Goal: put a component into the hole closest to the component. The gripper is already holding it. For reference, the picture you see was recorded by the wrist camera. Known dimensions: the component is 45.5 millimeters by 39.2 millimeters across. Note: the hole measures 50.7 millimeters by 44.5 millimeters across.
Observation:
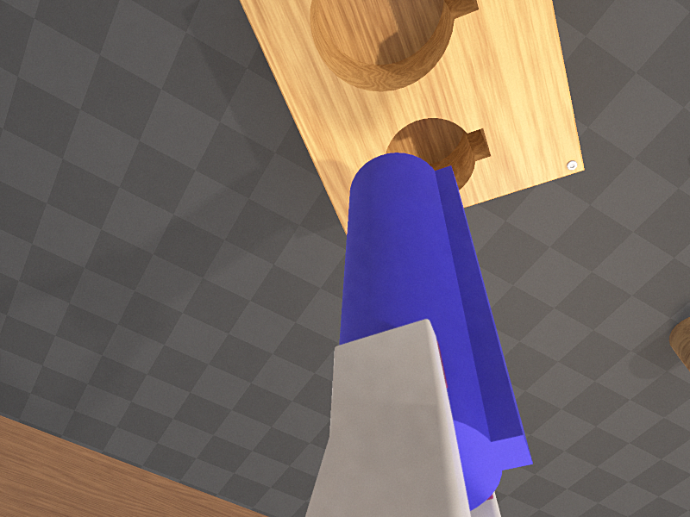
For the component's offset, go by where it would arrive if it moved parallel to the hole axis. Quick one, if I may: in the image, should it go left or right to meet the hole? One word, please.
right

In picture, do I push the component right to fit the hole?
Yes

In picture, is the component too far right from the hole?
No

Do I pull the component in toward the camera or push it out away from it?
Push it out away from the camera, 6.8 mm.

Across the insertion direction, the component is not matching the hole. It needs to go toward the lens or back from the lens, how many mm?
Back from the lens, 6.8 mm.
